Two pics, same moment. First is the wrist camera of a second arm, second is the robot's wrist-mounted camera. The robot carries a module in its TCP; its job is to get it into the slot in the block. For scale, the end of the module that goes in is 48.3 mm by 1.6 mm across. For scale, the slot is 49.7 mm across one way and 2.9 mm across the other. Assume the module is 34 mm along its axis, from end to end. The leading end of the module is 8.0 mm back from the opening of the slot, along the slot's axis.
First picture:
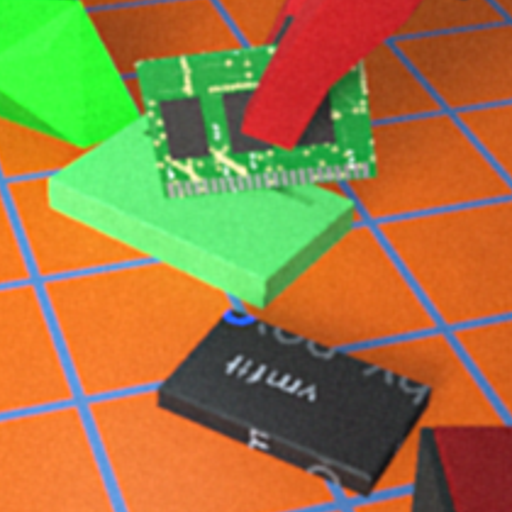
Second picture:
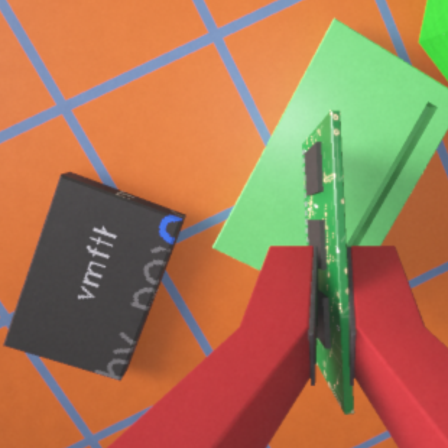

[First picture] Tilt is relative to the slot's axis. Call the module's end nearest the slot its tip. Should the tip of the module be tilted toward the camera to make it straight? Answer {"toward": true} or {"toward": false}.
{"toward": false}

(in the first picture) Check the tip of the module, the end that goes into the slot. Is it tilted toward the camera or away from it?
Toward the camera

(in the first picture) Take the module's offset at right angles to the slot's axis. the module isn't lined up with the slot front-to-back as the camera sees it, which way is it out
forward, toward the camera

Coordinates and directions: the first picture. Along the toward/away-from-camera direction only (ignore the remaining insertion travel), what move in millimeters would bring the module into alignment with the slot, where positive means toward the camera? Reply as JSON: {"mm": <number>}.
{"mm": -19.4}

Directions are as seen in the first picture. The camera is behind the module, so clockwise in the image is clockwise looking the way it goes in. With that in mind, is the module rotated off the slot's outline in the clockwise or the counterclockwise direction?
It's rotated off in the counterclockwise direction.

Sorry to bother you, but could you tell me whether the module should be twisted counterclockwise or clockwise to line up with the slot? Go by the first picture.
Clockwise

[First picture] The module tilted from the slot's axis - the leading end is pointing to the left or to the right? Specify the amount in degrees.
right, 12.3°

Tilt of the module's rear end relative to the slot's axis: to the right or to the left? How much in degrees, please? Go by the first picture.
left, 12.3°

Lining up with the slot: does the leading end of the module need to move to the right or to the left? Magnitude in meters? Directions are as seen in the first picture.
left, 0.0102 m

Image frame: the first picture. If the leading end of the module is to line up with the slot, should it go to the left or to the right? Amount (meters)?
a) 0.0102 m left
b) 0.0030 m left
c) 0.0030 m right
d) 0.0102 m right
a
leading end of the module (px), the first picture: (269, 187)
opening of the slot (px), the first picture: (226, 165)
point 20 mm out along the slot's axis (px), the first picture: (230, 93)
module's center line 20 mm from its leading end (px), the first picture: (255, 106)
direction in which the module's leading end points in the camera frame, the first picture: [0.19, 0.84, 0.51]
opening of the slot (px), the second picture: (382, 193)
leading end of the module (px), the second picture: (309, 248)
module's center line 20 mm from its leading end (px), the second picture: (326, 254)
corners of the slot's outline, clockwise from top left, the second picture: (428, 101), (438, 107), (339, 279), (329, 275)
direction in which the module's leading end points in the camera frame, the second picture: [-0.21, 0.04, 0.98]
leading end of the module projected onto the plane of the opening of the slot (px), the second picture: (307, 239)
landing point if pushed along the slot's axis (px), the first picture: (267, 215)
